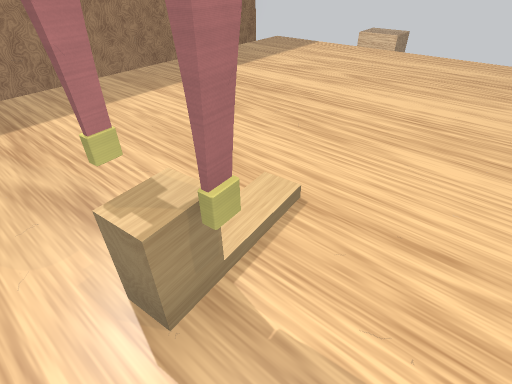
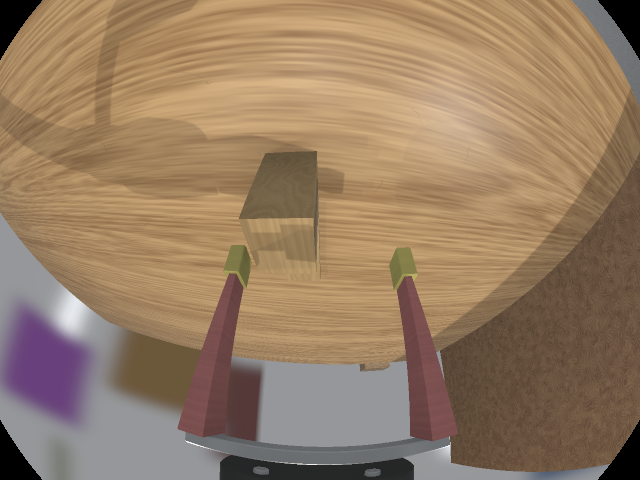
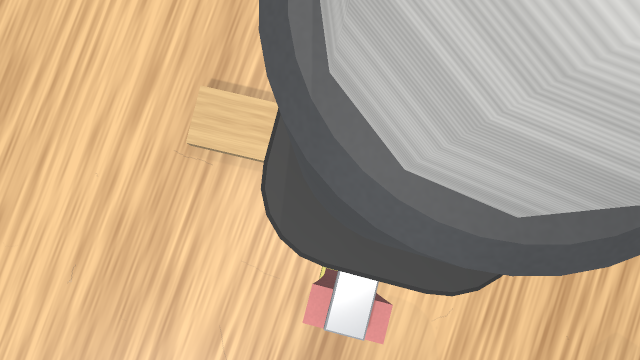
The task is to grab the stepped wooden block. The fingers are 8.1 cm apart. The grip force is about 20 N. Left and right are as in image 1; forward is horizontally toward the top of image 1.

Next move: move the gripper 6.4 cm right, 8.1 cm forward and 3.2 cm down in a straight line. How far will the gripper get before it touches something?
All the way
